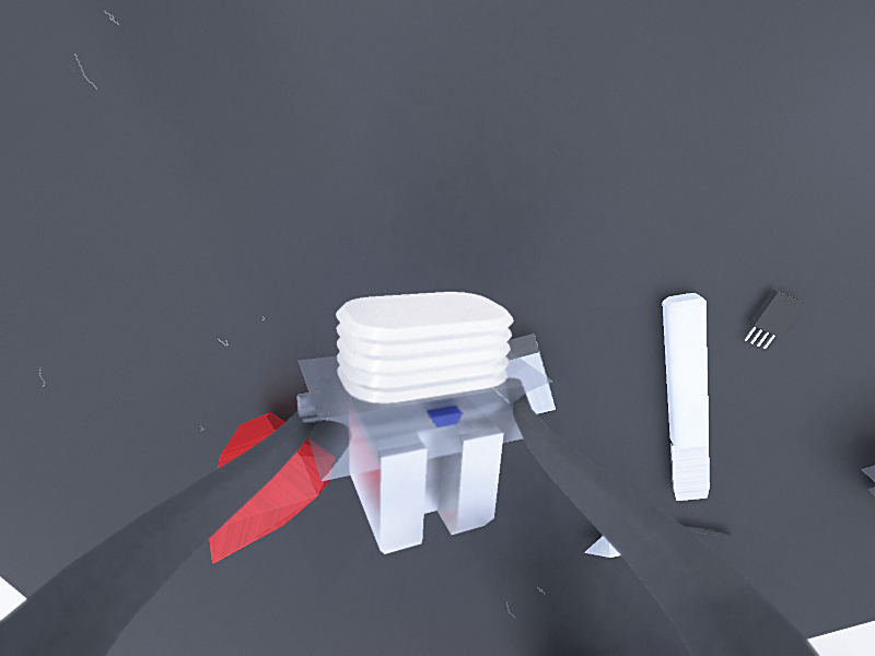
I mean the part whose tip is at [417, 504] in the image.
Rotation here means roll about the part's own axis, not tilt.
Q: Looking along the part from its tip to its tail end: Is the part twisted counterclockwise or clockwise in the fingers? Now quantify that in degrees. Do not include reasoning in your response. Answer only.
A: clockwise, 23°
